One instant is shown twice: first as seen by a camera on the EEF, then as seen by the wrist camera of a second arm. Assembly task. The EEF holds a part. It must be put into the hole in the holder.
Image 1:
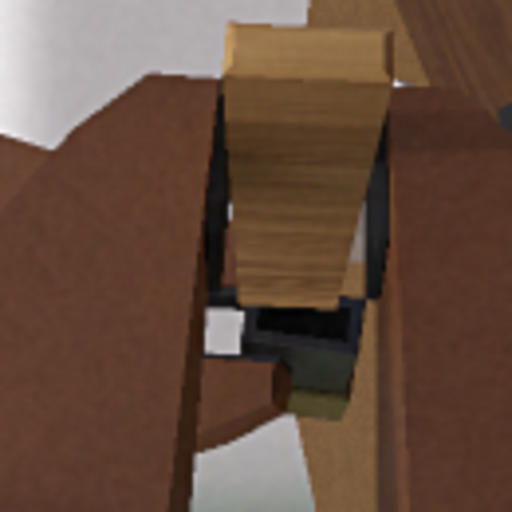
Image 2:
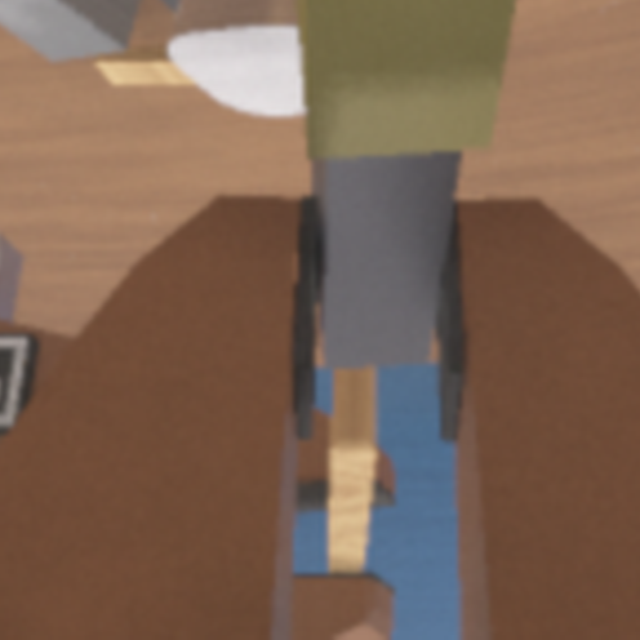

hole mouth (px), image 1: [303, 319]
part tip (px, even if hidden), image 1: [288, 292]
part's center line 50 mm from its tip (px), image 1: [297, 189]
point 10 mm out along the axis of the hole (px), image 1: [305, 306]
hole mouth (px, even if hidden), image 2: [367, 285]
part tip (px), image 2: [354, 394]
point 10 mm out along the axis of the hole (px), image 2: [364, 327]
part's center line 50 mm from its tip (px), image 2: [346, 521]
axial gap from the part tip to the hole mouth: 2.24 cm
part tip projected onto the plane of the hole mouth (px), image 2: [359, 310]
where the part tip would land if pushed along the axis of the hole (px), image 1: [285, 322]

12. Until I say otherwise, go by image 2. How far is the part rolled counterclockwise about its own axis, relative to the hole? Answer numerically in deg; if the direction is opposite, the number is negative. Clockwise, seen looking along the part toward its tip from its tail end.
6.0

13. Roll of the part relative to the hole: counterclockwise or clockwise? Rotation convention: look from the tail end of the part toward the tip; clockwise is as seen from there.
counterclockwise

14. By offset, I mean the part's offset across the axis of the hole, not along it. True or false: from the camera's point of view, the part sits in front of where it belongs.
True

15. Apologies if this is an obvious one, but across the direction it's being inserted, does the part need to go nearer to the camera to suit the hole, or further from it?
further

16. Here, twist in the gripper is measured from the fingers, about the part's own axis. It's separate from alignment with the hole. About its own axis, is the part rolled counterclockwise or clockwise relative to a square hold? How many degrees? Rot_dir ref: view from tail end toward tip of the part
0.0°

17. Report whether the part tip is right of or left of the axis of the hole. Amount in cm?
left, 0.06 cm
